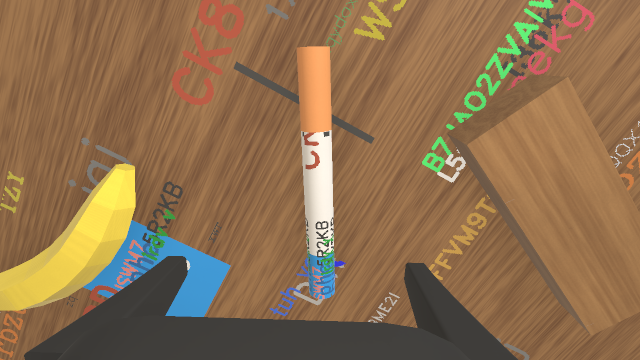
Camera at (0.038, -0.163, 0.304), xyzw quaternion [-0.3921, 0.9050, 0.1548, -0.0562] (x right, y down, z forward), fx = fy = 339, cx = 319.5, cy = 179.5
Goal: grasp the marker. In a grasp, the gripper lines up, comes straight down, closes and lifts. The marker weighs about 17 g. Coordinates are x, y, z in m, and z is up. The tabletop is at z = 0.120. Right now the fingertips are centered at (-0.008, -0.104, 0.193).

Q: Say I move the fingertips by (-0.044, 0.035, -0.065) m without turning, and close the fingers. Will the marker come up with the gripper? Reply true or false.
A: true

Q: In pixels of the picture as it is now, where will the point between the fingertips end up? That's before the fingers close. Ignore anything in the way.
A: (314, 286)

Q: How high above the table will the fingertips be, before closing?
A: 0.008 m

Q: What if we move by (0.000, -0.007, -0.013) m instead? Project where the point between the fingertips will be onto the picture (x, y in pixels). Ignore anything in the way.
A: (310, 240)

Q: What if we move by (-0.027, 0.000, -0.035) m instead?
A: (339, 262)
